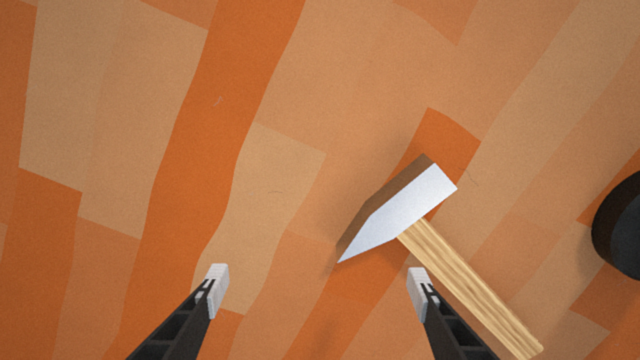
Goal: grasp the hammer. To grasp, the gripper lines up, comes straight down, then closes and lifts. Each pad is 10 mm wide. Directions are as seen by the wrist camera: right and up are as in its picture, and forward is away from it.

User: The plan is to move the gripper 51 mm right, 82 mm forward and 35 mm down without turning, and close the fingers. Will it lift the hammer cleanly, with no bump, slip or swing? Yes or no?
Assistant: No

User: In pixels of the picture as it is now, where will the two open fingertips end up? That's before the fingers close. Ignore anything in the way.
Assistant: (324, 286) and (443, 289)

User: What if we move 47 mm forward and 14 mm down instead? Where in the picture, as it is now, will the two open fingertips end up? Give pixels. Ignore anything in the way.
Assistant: (249, 273) and (387, 276)

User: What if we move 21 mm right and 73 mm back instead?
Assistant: (228, 349) and (550, 355)
